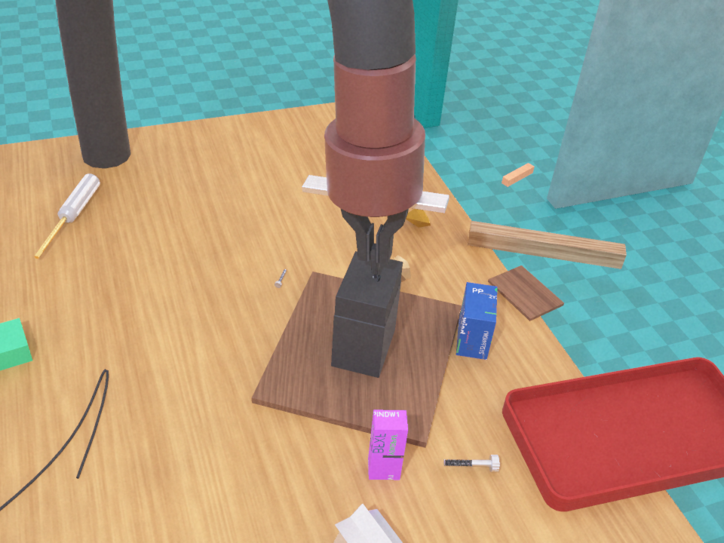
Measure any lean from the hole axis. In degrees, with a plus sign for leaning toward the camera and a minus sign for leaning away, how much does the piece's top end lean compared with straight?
+8°
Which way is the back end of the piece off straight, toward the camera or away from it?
Toward the camera, by 8°.
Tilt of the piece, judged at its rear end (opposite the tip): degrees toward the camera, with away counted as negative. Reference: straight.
8°
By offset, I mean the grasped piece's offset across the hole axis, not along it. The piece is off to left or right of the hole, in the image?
Left
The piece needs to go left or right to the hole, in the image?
Right
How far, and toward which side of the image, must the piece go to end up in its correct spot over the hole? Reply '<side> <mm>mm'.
right 2.3mm
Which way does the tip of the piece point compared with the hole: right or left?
Right
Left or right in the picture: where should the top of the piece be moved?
Right
